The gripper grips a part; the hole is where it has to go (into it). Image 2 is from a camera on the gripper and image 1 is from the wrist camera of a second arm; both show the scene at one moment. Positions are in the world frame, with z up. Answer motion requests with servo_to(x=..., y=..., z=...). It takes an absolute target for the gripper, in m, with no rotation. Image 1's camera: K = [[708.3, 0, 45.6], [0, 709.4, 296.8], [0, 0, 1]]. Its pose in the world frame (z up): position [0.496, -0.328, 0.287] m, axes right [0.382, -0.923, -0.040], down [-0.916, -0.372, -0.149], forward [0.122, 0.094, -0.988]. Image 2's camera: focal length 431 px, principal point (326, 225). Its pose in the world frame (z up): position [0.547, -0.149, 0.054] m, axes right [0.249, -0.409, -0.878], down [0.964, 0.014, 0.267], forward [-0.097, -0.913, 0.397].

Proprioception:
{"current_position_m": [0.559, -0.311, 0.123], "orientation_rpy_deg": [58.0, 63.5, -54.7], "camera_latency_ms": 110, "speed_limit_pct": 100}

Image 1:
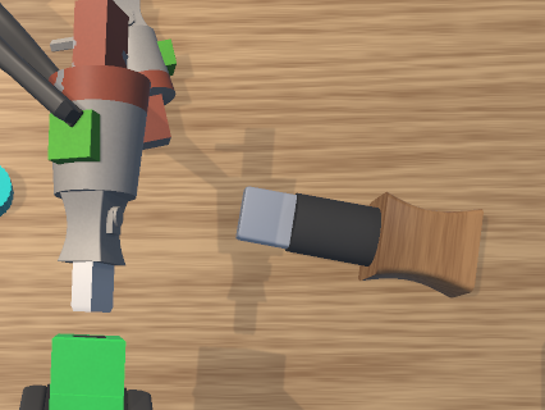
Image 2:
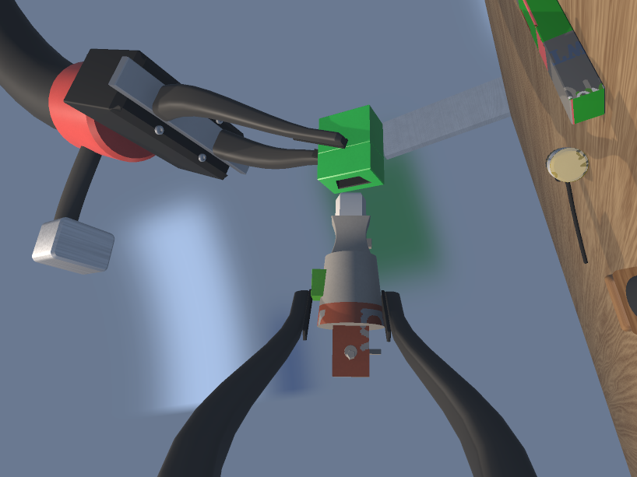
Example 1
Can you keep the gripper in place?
servo_to(x=0.559, y=-0.311, z=0.123)
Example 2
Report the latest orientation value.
[58.0, 63.5, -54.7]
